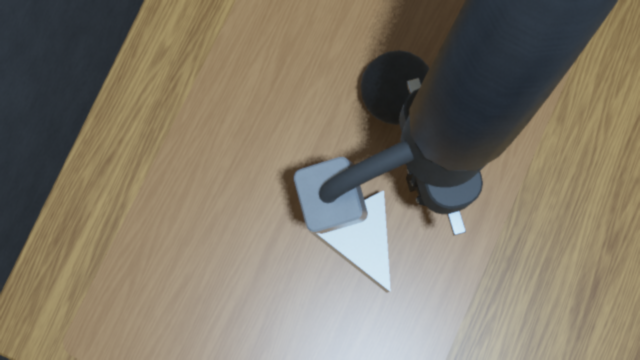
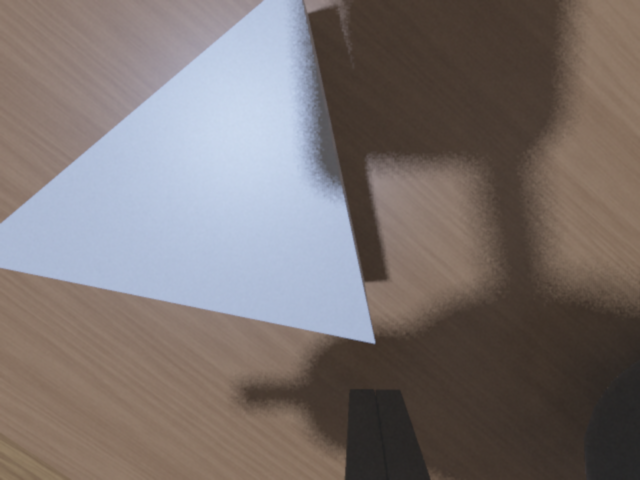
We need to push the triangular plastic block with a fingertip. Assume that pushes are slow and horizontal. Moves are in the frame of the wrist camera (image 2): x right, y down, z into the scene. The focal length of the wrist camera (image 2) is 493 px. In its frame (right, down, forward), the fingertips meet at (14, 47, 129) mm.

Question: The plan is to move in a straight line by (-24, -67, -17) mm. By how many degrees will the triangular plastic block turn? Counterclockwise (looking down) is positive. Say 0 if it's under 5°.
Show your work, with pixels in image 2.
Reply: The push goes from (374, 418) to (278, 149).
In image 2, it goes mostly up.
The center of mass is at (226, 189). Projected to the push's height, it's at (230, 186).
The push's line passes right of the center of mass.
Pushing up, right of the center of mass, turns it counterclockwise.
Answer: 40

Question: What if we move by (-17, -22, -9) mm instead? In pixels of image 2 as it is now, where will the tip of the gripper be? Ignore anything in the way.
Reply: (310, 342)

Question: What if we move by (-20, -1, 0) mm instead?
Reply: (297, 412)

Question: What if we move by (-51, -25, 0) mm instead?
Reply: (180, 321)

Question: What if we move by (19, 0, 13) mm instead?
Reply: (434, 402)
